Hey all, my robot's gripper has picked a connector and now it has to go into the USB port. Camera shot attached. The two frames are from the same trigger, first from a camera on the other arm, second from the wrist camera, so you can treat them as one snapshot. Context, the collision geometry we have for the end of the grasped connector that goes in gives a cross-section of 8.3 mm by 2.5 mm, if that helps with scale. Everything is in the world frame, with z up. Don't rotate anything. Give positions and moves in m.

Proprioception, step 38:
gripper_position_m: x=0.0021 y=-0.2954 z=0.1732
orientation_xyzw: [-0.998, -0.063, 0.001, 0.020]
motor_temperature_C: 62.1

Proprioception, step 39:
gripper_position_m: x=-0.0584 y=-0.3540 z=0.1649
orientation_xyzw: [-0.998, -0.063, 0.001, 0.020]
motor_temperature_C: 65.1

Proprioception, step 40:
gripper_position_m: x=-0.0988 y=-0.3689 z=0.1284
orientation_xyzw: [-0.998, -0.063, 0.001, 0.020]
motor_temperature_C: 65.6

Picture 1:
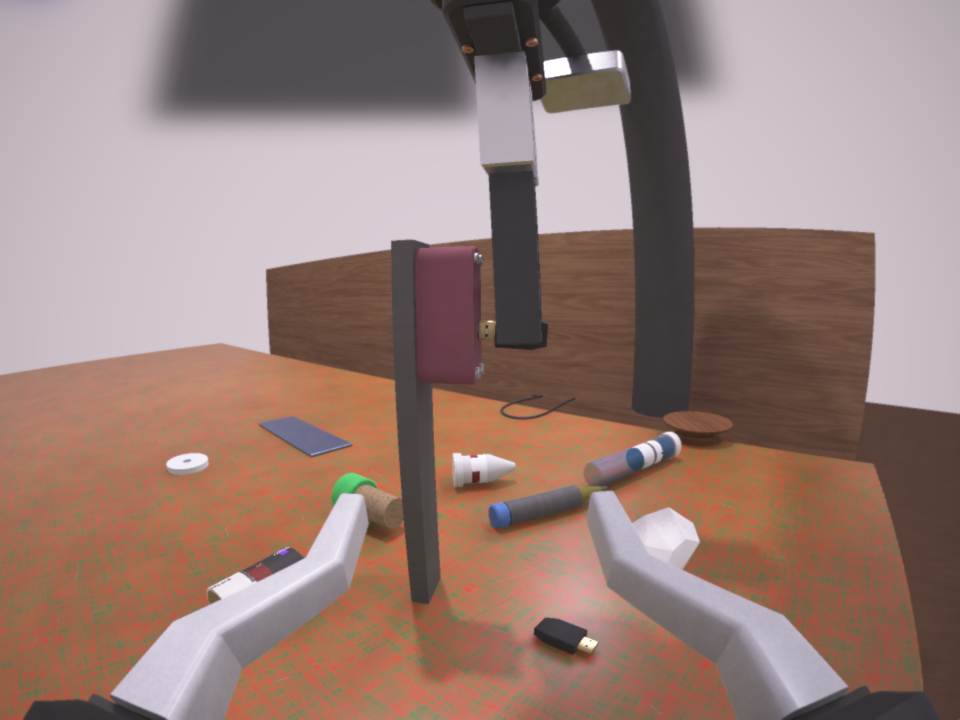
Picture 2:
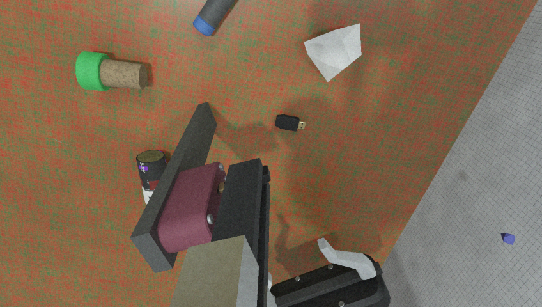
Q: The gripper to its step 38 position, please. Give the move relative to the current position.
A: x=0.1009 y=0.0735 z=0.0448
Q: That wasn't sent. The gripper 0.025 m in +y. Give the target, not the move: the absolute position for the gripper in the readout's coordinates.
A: x=-0.0988 y=-0.3439 z=0.1284
